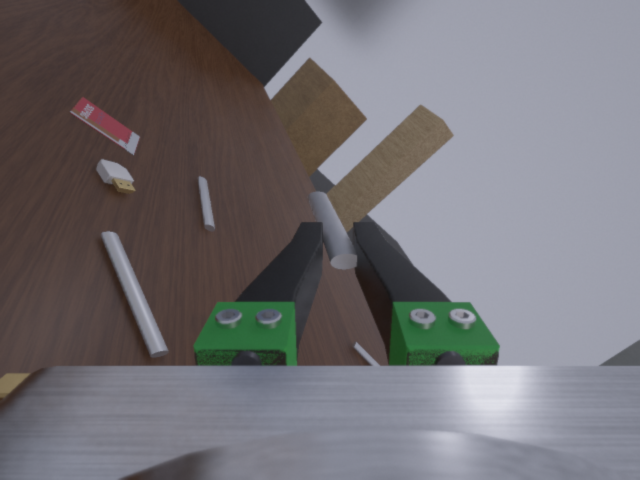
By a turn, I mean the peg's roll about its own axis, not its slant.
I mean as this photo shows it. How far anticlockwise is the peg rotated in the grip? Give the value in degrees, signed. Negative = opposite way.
0
